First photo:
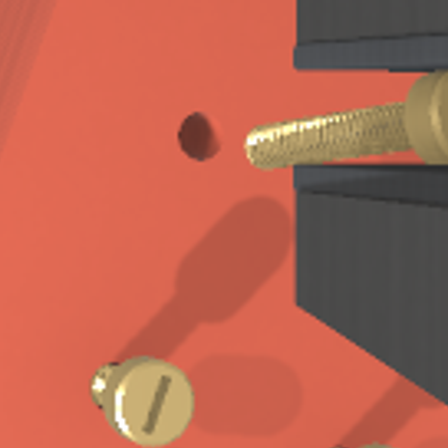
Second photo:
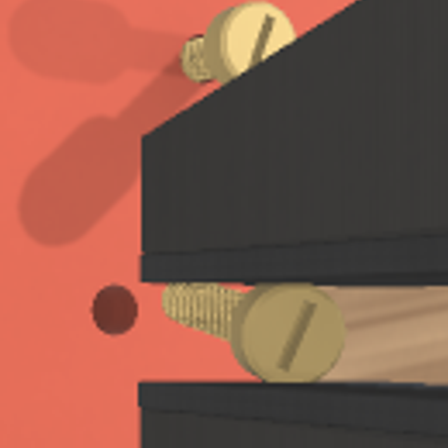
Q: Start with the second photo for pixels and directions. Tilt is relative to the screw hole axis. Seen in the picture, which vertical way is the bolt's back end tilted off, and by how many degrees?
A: Down, 7°
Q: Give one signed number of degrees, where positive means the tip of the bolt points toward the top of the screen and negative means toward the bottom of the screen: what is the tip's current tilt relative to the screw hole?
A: 7
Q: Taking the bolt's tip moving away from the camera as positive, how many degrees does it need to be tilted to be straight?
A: -12°
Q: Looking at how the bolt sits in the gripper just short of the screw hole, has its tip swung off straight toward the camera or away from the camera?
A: Its tip has swung 12° away from the camera.
